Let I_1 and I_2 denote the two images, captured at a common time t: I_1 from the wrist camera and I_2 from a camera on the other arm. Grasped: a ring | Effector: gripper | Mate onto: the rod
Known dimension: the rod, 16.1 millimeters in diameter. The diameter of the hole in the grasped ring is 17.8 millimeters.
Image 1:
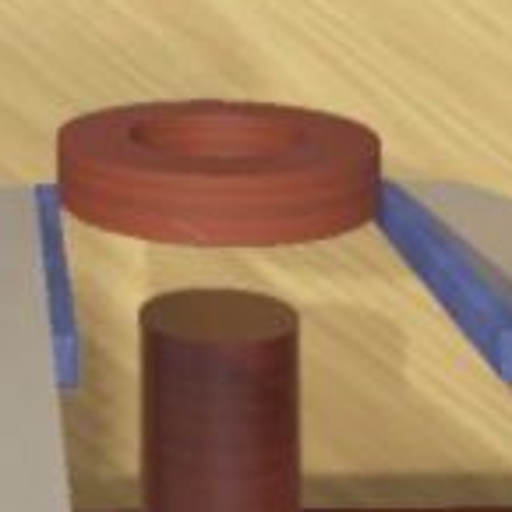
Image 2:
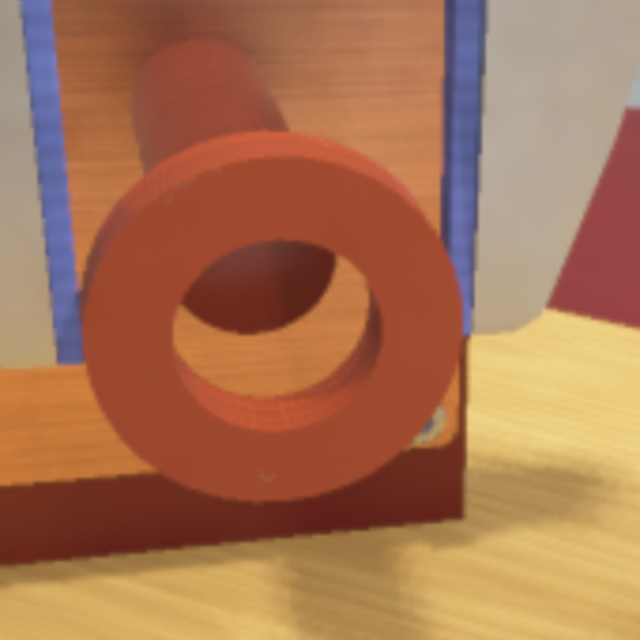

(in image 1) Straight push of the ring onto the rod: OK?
Yes. It's lined up and straight, so guide it straight on.
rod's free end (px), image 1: (218, 313)
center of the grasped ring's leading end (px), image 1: (217, 199)
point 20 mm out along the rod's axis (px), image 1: (216, 114)
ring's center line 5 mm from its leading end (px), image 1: (216, 149)
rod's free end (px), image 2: (251, 256)
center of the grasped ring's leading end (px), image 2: (268, 306)
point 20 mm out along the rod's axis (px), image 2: (282, 347)
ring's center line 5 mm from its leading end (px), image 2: (276, 330)
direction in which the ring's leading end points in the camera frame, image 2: [-0.28, -0.49, 0.82]
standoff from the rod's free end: 12 mm
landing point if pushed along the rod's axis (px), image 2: (251, 256)
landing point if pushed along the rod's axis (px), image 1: (218, 313)
